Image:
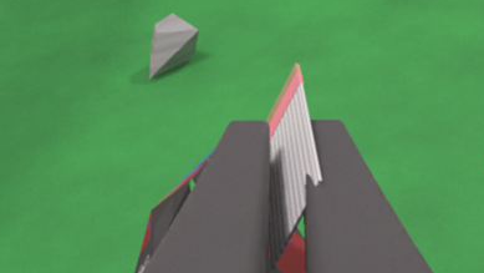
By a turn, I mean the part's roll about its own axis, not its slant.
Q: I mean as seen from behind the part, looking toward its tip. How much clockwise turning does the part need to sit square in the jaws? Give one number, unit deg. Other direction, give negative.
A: -26.7
